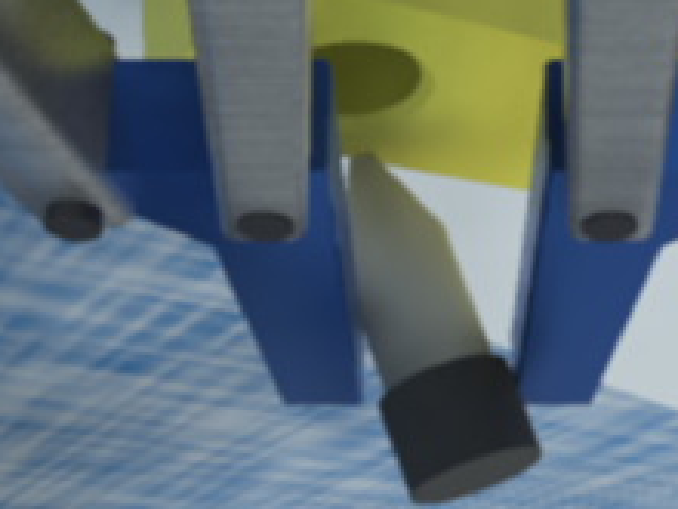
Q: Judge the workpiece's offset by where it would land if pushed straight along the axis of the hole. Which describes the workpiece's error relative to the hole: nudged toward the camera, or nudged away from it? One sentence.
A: It's nudged away from the camera.
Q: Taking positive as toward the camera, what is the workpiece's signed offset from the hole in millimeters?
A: -11.5 mm
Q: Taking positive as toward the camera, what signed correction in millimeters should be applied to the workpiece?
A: +11.5 mm
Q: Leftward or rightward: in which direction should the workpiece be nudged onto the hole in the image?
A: Leftward
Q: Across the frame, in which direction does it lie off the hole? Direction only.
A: right
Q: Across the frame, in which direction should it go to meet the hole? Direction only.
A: left
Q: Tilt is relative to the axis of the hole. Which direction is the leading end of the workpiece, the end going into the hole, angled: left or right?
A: left
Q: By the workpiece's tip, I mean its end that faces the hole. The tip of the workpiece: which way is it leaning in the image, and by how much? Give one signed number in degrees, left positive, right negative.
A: 15°
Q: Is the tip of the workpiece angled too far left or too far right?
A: Too far left
